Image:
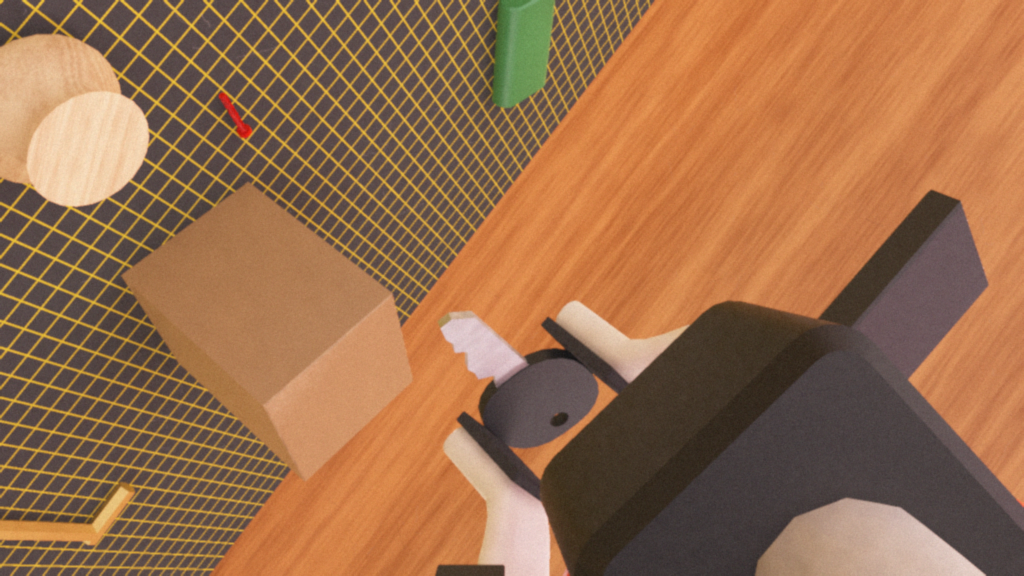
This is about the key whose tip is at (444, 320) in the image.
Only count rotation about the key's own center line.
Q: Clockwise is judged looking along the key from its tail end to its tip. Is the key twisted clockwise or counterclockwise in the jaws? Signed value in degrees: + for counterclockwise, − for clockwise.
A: 16

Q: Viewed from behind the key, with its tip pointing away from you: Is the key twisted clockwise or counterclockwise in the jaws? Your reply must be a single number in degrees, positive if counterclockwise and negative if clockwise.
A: 16

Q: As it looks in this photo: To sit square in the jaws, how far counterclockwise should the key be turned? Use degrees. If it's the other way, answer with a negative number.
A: 16
